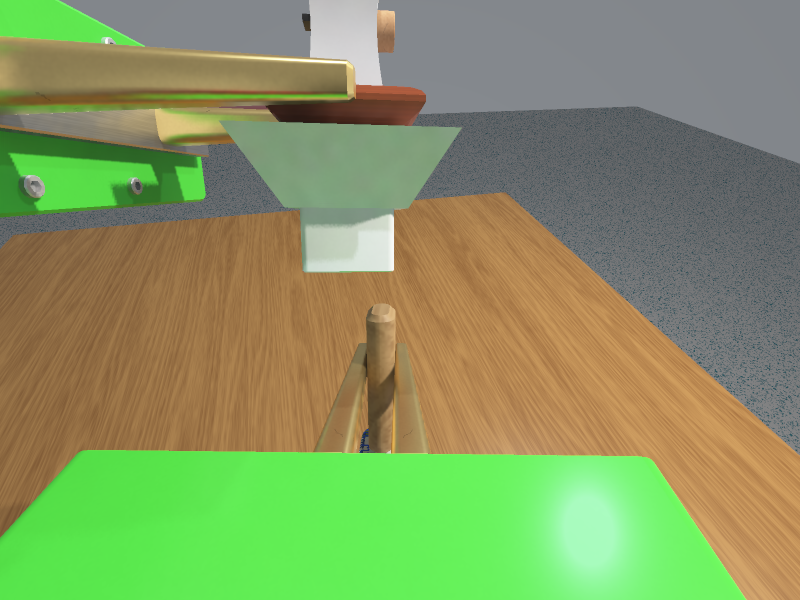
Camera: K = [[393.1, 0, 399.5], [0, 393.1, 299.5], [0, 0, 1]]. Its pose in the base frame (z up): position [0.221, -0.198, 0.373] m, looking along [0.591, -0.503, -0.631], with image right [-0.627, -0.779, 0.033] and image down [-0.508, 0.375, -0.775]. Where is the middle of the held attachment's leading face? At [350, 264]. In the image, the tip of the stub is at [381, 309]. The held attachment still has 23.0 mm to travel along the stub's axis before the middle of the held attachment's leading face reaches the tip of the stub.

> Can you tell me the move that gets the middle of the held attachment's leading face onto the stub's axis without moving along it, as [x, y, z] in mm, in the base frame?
[20.3, -25.3, -13.7]

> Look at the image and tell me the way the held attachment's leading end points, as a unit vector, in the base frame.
[-0.37, 0.26, -0.89]

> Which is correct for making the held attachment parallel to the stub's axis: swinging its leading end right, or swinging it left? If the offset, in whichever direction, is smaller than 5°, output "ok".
ok

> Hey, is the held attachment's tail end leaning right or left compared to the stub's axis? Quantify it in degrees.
0°

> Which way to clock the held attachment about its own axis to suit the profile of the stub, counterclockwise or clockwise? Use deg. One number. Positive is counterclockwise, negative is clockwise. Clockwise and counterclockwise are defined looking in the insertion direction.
-7

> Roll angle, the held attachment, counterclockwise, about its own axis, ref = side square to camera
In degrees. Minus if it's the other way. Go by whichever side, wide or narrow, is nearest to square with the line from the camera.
-1

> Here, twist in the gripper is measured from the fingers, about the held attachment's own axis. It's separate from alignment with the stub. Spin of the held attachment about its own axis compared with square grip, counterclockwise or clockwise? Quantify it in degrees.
Counterclockwise, 7°

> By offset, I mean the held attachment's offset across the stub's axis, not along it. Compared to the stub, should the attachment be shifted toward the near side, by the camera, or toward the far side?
Toward the far side, 33.9 mm.

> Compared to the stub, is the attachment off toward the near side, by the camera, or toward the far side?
Toward the near side, 33.9 mm.

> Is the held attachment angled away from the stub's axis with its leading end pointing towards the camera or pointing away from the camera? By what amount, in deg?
Towards, 3°
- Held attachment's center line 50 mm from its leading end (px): [345, 58]
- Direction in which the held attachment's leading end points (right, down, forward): [-0.01, 0.98, 0.21]
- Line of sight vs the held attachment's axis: 83°
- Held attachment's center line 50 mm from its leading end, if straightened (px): [343, 54]
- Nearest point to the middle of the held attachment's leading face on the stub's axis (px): [380, 246]
